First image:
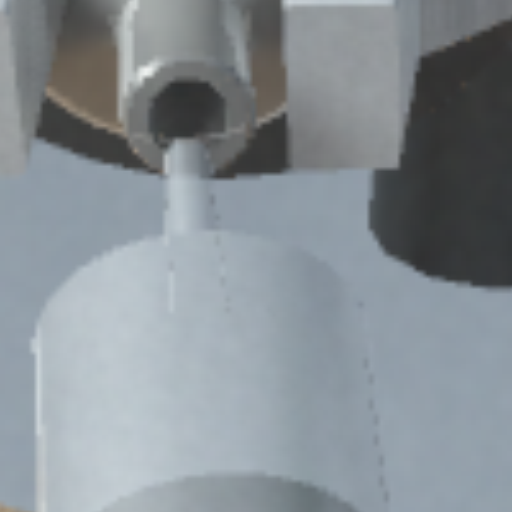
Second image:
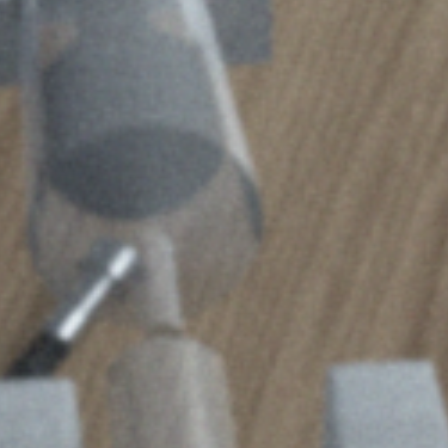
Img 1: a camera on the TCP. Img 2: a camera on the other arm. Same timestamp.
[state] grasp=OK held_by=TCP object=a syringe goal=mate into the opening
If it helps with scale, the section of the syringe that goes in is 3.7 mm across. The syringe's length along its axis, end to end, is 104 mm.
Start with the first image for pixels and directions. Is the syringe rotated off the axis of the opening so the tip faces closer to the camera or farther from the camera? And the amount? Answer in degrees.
closer, 20°

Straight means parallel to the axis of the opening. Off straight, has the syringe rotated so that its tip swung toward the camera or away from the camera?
Toward the camera

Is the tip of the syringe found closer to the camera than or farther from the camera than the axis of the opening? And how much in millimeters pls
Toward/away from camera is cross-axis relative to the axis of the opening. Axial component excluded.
farther, 1.0 mm
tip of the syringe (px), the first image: (187, 156)
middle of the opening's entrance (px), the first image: (189, 119)
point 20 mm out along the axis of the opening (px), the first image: (200, 259)
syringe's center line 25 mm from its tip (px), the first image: (211, 457)
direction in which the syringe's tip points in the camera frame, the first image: [-0.11, -0.85, 0.52]
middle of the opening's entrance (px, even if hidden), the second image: (163, 368)
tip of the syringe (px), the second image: (163, 338)
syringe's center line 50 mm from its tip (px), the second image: (120, 64)
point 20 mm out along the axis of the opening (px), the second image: (137, 171)
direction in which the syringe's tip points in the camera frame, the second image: [0.15, 0.50, -0.85]
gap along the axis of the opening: 3.4 mm
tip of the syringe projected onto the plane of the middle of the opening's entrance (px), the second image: (168, 375)
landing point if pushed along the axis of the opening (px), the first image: (185, 133)
